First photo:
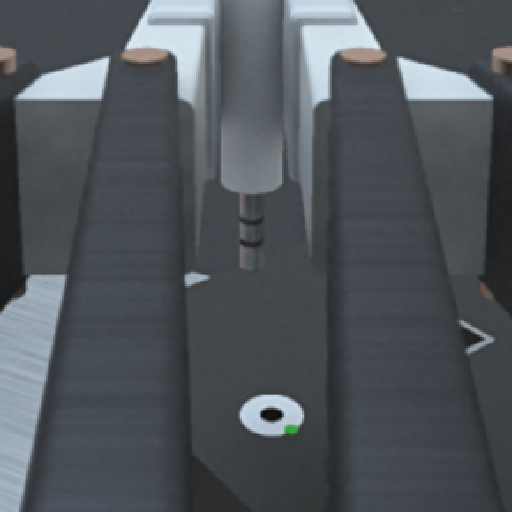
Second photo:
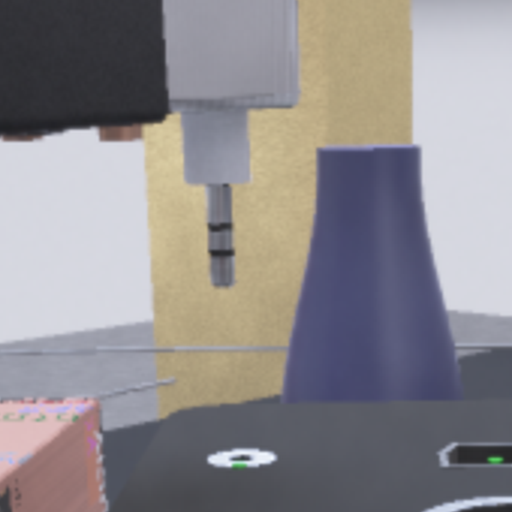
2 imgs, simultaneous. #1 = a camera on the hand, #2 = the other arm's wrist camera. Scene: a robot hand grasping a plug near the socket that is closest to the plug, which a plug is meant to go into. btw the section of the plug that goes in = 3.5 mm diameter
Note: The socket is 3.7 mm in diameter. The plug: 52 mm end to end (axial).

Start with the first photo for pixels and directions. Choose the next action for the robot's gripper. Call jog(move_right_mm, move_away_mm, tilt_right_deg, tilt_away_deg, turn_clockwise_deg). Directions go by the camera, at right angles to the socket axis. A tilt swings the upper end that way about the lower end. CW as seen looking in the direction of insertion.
jog(3.1, -0.9, 0, 1, 0)
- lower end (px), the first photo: (251, 268)
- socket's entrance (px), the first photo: (271, 414)
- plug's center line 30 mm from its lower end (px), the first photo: (251, 75)
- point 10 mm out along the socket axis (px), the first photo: (272, 355)
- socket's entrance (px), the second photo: (241, 458)
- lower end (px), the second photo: (223, 286)
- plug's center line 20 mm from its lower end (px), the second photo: (215, 136)
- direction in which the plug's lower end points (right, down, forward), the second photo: [0.03, 0.96, 0.29]
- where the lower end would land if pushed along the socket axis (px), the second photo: (230, 454)
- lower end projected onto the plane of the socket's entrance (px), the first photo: (251, 410)
